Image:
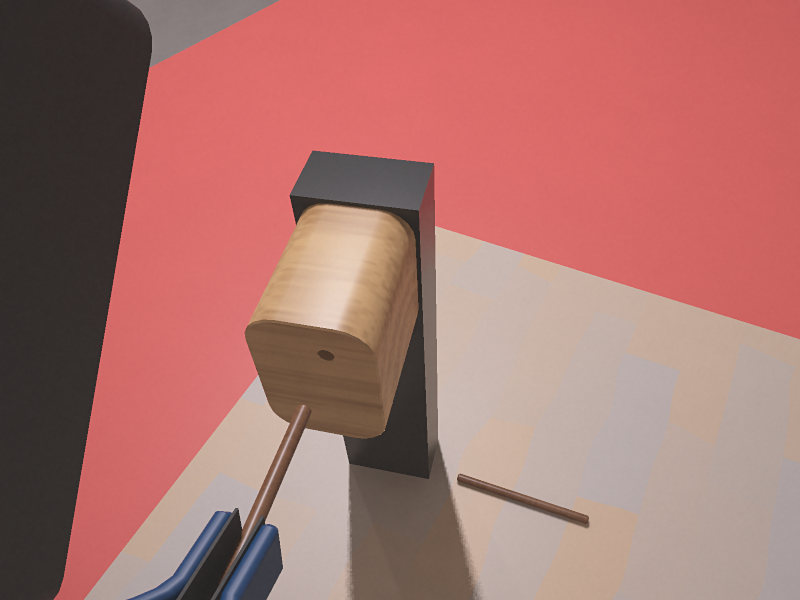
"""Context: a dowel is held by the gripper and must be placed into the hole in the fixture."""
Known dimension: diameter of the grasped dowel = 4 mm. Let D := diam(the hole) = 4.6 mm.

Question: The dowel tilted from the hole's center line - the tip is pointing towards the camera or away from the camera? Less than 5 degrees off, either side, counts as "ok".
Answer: Away
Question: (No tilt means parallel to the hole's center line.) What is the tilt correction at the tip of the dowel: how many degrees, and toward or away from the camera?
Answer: 7° toward the camera
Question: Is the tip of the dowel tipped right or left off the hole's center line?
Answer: Right
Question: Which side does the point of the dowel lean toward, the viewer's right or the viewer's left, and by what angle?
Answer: The viewer's right, 2°
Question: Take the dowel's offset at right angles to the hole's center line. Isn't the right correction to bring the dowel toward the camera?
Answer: Yes
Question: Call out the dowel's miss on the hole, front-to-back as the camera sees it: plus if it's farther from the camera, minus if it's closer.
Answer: +4.1 mm
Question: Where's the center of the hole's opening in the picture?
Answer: (325, 355)
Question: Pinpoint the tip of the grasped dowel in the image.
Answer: (305, 408)
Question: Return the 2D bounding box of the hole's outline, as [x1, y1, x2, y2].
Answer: [317, 350, 334, 360]
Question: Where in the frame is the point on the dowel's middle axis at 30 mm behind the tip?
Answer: (261, 508)
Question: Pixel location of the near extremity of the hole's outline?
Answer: (327, 351)
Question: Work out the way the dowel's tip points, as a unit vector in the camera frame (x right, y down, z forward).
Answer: [0.23, -0.65, 0.73]
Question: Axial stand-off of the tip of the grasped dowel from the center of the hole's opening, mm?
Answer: 14.8 mm
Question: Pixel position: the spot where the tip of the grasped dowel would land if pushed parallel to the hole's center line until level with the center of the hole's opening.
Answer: (322, 363)
